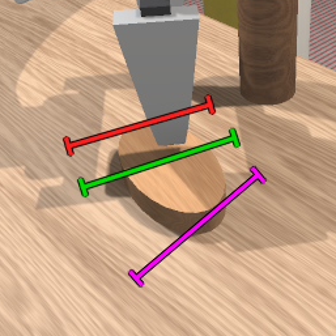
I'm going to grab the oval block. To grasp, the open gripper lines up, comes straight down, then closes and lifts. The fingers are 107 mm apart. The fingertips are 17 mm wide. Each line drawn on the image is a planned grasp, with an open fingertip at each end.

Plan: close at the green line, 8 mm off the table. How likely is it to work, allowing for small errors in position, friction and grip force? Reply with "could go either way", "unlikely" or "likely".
likely
